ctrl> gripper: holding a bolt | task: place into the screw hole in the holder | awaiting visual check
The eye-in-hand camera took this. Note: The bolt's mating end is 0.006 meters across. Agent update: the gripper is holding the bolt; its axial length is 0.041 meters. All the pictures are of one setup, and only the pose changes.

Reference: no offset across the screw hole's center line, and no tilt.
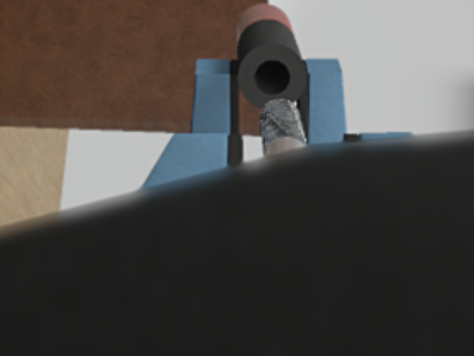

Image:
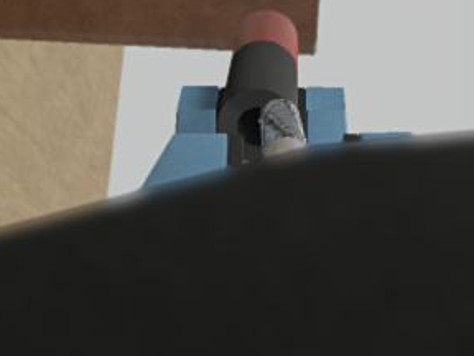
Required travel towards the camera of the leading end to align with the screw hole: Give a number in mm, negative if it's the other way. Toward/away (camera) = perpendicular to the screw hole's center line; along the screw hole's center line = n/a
-1.9
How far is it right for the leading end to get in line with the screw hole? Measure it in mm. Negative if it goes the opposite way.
-3.1
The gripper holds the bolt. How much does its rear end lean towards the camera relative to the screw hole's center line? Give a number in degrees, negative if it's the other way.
6

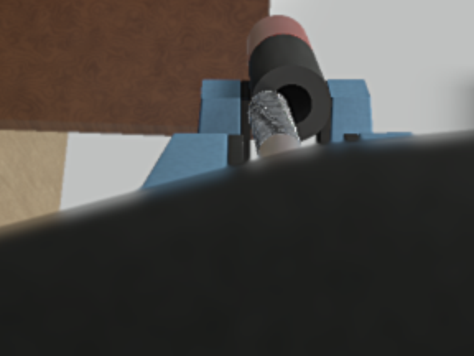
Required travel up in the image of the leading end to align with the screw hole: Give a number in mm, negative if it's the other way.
0.5
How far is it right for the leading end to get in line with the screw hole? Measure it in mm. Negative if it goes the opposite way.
3.5
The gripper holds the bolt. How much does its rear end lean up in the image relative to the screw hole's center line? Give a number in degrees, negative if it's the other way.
-2

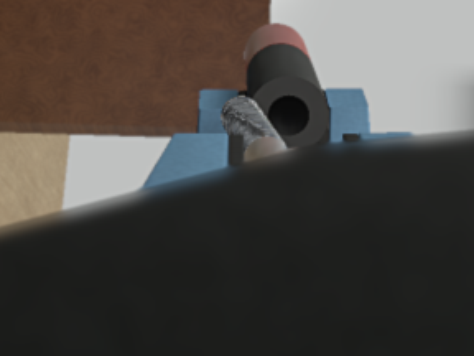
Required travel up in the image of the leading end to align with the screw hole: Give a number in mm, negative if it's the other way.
-0.2
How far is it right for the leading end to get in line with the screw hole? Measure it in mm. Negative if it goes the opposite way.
7.2
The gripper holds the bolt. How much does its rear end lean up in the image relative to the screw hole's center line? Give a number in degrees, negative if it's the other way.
-1

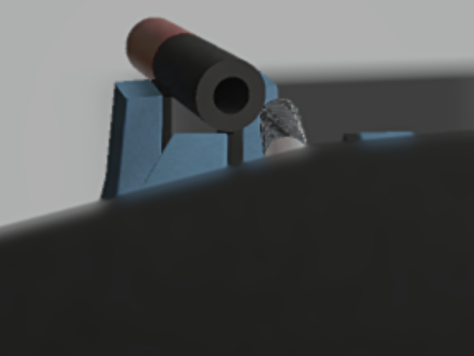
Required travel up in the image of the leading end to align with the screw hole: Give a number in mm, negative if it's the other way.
0.2
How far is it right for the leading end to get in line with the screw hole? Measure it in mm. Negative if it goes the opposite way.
-2.2
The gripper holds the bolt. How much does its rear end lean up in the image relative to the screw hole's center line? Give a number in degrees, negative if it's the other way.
0

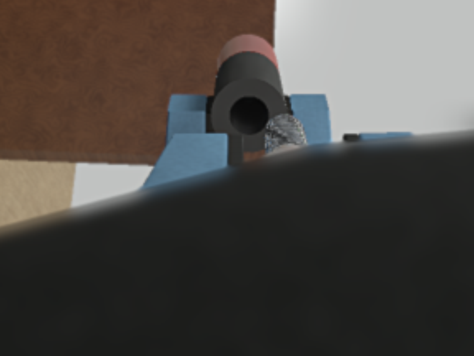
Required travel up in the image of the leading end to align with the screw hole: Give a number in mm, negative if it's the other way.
0.8
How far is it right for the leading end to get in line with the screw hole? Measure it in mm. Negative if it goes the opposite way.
-5.1
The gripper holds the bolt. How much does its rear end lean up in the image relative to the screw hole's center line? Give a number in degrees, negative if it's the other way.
2

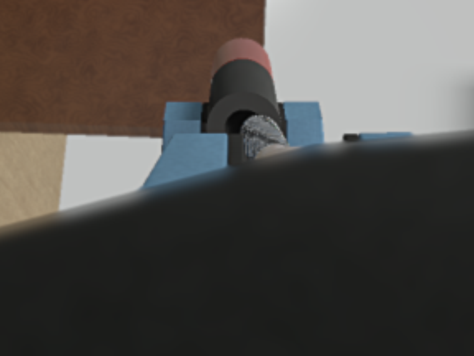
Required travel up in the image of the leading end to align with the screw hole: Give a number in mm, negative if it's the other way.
-2.1
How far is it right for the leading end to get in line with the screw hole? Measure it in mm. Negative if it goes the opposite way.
-2.1
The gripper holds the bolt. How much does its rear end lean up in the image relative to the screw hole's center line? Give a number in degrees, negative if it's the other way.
4

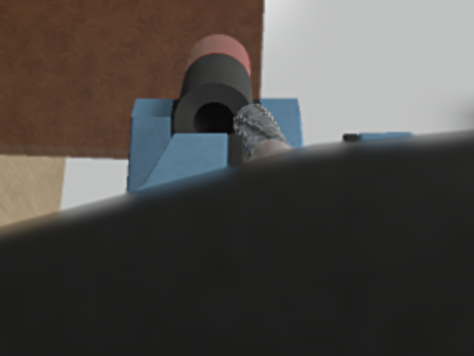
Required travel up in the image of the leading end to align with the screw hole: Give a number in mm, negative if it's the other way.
0.0
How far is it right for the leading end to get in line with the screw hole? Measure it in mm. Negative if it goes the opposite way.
-5.7
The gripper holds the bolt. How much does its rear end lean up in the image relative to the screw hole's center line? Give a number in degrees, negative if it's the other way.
0
